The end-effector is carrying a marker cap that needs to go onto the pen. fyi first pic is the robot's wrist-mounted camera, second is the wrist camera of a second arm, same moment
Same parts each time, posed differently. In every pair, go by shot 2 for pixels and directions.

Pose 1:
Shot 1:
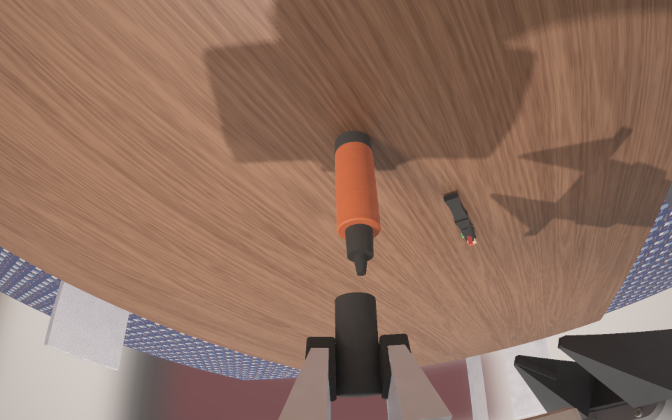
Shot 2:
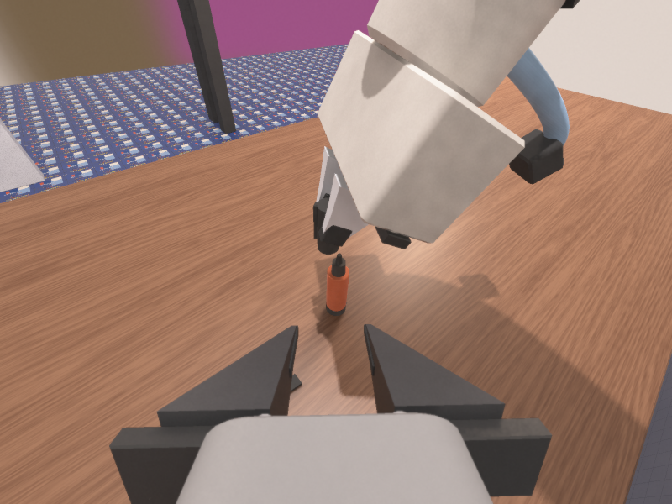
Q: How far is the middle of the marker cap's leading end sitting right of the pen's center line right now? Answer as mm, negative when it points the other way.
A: -9.3
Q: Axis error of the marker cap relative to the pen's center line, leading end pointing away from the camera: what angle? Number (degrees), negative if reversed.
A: 0
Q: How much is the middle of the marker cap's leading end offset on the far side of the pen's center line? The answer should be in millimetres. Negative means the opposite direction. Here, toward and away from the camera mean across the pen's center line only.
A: 0.6
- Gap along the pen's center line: 7.7 mm

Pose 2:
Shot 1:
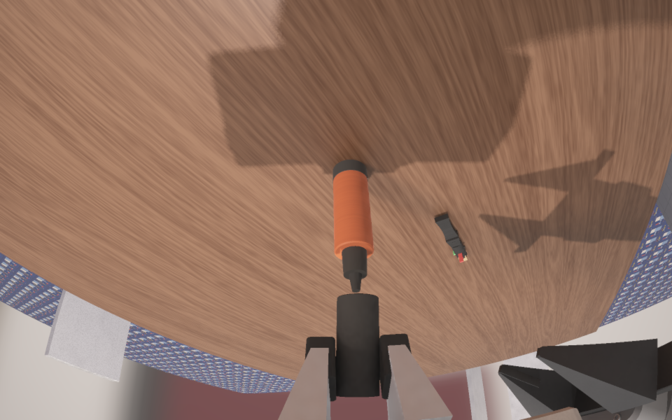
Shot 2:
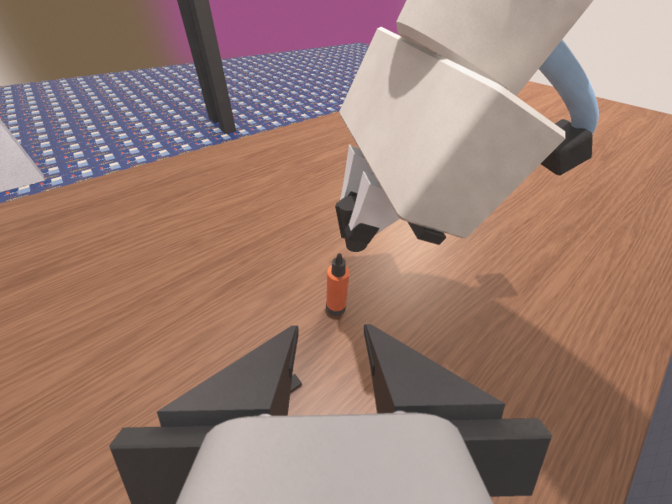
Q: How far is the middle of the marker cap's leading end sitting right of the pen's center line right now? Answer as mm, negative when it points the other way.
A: 13.0
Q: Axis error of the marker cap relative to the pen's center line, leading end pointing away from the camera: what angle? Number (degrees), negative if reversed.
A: 1
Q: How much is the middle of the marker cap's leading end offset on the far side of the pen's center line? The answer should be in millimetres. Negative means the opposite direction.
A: 4.1
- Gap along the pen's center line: 9.4 mm

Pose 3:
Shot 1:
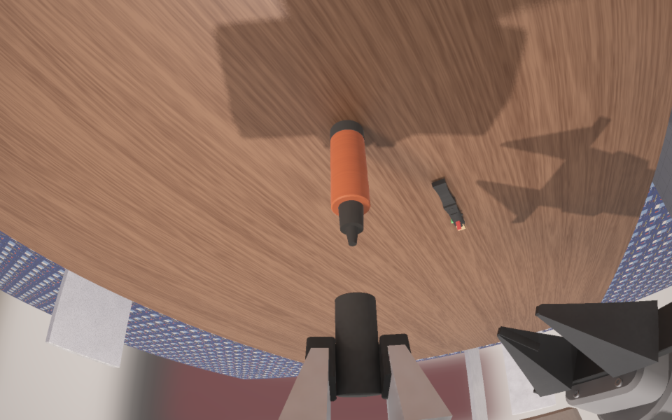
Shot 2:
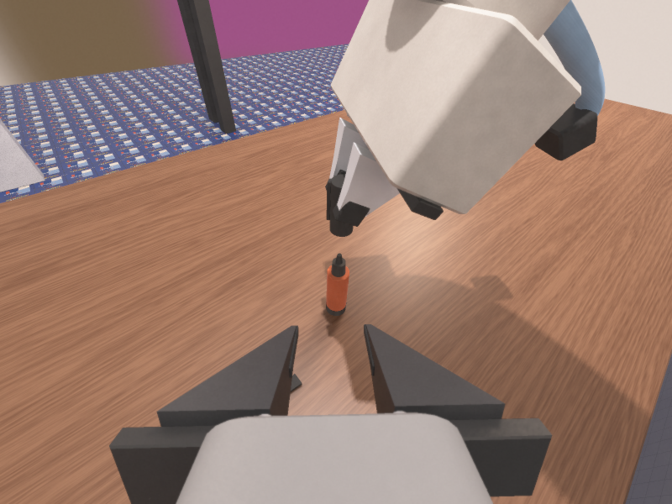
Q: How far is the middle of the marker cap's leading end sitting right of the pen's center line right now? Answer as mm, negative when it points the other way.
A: 0.0
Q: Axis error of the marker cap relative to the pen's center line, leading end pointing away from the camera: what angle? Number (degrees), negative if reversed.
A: 0
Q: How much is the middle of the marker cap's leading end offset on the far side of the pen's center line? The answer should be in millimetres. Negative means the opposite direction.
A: 0.0
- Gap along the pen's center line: 27.0 mm

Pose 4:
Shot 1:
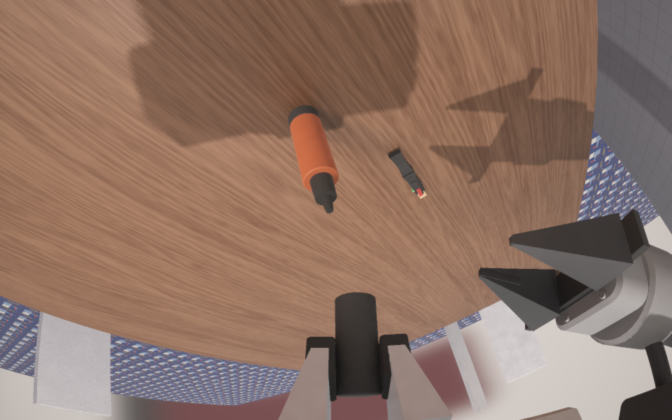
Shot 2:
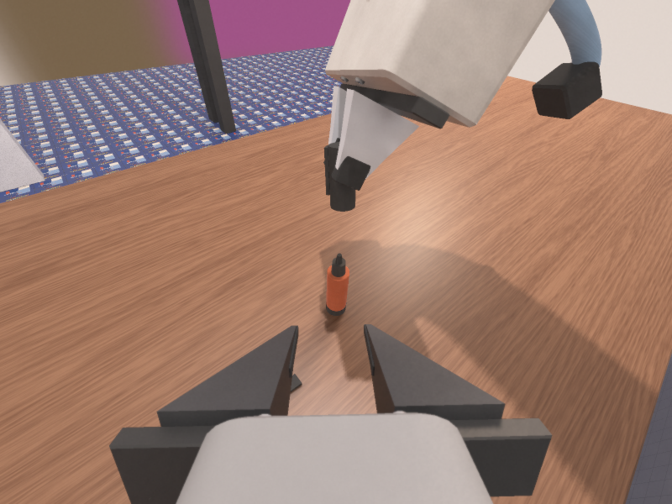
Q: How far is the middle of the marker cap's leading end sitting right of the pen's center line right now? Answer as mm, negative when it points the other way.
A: 0.0
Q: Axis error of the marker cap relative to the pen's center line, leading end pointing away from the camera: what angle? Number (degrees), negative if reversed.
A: -12
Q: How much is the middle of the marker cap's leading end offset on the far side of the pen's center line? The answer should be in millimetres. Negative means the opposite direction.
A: 0.0
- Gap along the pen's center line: 47.8 mm
